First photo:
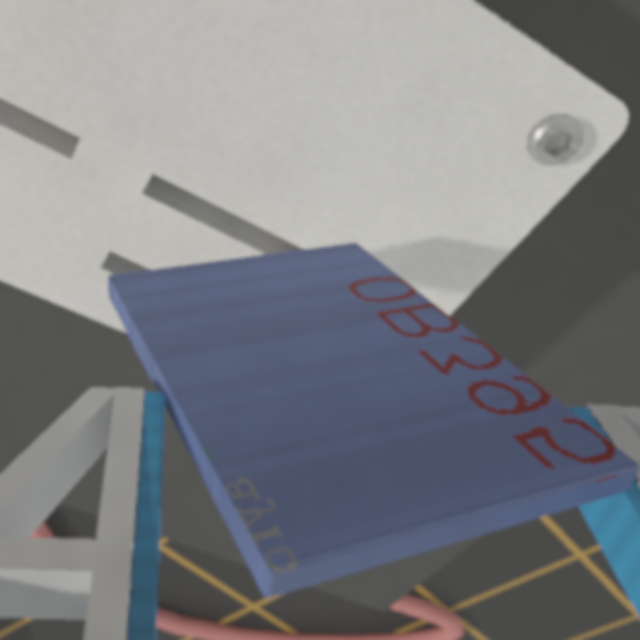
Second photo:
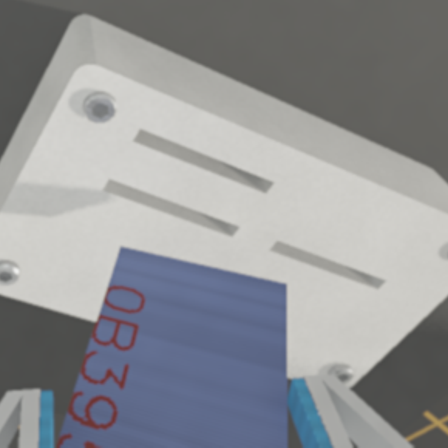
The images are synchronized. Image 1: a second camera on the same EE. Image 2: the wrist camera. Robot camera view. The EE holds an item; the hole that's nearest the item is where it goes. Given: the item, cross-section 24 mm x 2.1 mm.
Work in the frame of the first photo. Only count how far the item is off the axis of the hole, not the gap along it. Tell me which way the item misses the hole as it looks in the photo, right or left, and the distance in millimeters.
Left, 2 millimeters
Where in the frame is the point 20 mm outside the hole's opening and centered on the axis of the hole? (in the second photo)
(201, 313)
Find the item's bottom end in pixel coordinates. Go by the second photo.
(200, 267)
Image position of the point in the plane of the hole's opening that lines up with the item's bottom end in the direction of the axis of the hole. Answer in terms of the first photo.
(231, 213)
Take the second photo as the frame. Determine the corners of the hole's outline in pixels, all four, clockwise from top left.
(109, 178), (240, 226), (232, 237), (101, 190)
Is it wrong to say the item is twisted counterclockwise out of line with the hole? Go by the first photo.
No
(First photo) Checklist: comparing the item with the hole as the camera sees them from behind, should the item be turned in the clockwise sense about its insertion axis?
Yes
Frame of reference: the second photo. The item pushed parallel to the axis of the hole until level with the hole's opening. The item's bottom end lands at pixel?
(186, 220)
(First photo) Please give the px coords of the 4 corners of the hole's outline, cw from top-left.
(152, 173), (354, 274), (340, 291), (140, 193)
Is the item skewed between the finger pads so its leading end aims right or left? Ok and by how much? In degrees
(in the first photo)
Left, 19 degrees
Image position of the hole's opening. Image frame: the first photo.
(251, 235)
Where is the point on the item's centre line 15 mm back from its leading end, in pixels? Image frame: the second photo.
(185, 363)
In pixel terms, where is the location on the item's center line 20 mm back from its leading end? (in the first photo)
(353, 397)
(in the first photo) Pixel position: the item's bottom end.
(237, 267)
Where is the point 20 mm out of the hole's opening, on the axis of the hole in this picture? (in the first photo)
(269, 358)
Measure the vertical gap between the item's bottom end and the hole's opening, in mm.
10 mm
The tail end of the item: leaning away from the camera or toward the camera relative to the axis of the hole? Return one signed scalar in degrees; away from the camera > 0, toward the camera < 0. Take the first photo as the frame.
-1
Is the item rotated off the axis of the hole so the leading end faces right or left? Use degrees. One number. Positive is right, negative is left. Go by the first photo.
-20
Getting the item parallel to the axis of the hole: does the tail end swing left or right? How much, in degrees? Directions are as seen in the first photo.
Left, 20 degrees
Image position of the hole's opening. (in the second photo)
(173, 209)
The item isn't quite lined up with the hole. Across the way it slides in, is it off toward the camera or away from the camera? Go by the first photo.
toward
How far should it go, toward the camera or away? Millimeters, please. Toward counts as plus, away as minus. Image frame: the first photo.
-3 mm
